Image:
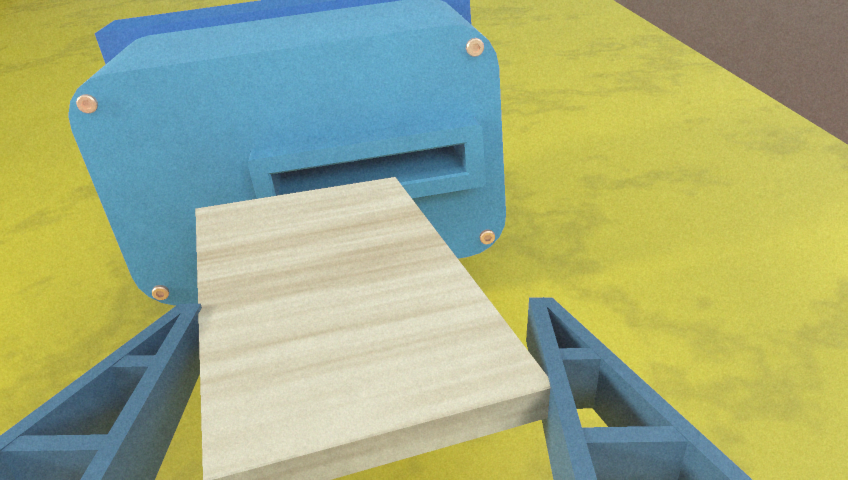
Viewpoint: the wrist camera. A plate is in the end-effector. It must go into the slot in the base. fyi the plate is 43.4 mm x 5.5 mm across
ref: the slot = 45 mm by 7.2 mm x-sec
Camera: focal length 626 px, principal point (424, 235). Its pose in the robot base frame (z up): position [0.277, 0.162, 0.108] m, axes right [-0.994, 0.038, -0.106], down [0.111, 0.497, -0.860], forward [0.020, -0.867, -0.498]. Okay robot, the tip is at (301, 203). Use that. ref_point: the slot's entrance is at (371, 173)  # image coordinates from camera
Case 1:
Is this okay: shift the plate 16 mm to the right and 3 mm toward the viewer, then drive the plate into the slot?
No. Swing the plate's rear end 10 deg to the left, pivoting on its tip. Turn it 5 deg anticlockwise, as seen from its rear end. Then make that move, and guide it straight in.

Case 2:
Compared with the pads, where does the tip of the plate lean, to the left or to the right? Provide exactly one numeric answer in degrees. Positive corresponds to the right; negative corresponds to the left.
-19

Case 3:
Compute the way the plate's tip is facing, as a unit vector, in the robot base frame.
[0.28, -0.96, 0.00]

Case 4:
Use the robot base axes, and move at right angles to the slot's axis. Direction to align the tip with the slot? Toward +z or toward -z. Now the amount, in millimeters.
1 mm +z

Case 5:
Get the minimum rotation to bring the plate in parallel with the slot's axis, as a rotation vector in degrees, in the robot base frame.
[0, 0, -10]
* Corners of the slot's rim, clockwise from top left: (270, 175), (464, 144), (467, 172), (277, 203)
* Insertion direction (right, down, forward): [-0.15, -0.48, 0.86]
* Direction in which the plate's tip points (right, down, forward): [-0.32, -0.44, 0.84]
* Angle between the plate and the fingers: 19 deg
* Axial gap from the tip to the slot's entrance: 8 mm
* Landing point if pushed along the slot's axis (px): (301, 188)
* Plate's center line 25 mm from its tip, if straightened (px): (298, 262)
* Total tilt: 10 deg
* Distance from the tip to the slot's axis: 16 mm
